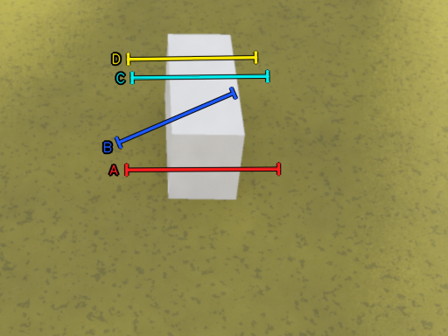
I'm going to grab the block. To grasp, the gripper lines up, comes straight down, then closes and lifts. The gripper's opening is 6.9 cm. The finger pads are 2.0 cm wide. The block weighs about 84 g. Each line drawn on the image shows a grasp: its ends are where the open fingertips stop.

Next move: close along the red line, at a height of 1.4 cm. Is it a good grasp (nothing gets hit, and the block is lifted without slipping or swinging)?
Yes
